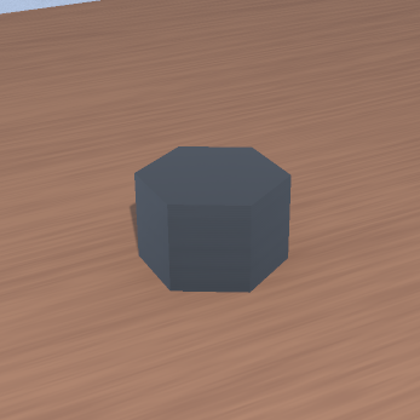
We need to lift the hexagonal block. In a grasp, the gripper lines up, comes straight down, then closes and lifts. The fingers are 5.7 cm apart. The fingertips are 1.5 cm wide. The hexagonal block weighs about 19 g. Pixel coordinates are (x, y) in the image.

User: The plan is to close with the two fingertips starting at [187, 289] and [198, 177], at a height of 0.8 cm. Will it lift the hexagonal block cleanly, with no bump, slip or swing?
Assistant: Yes
